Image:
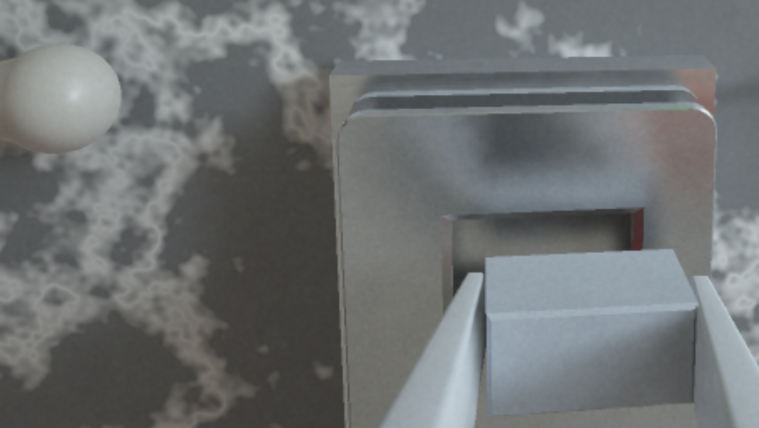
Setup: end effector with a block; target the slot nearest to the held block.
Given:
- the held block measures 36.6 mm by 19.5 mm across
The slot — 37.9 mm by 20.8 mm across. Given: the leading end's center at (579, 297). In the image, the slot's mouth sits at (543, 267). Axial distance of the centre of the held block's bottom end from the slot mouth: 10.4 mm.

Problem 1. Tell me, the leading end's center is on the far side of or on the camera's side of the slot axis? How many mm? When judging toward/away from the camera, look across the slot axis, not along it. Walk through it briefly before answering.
Leading end at (579, 297), slot at (543, 267)
Gap along the axis ≈ 10.4 mm
Pushed straight in, it lands at (574, 271)
Its miss has a component of 10.5 px away from the camera
Scale that way ≈ 4.4 px/mm
Offset = 10.5 / 4.4 = 2.4 mm
Answer: Far side, 2.4 mm
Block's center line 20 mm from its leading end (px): (592, 355)
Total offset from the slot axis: 6.5 mm
